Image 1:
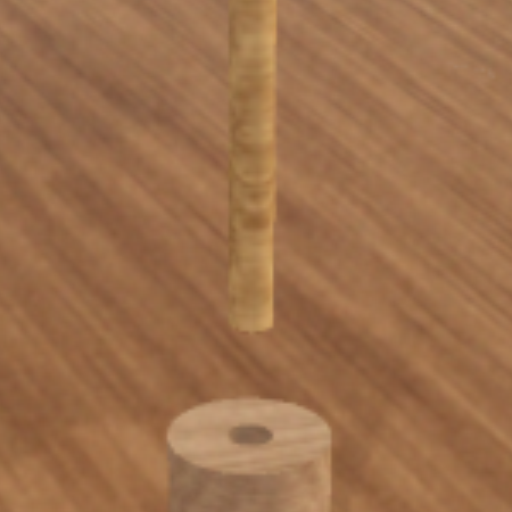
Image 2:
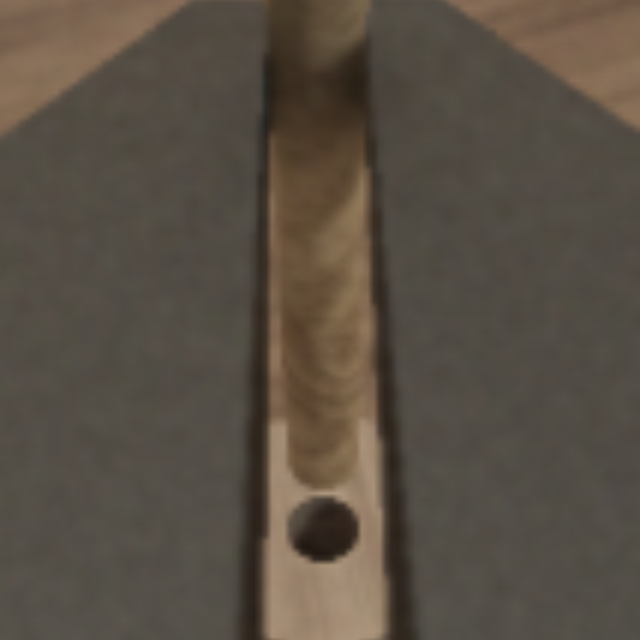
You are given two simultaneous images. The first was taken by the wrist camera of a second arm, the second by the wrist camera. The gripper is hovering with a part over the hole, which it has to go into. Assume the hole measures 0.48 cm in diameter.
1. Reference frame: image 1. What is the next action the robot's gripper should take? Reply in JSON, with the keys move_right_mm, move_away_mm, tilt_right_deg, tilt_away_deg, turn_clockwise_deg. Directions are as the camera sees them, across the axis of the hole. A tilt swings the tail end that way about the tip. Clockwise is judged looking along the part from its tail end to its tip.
{"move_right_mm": -0.1, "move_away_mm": 0.1, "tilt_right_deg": 0, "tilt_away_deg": 0, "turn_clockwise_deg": 0}
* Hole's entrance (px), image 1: (249, 435)
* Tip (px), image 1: (250, 325)
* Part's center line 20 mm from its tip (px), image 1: (251, 136)
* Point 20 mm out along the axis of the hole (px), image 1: (250, 256)
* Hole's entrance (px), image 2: (323, 529)
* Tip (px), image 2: (323, 459)
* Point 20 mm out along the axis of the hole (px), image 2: (321, 415)
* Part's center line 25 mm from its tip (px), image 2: (320, 289)
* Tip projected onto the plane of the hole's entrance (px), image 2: (324, 528)
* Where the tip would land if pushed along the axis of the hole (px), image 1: (250, 435)
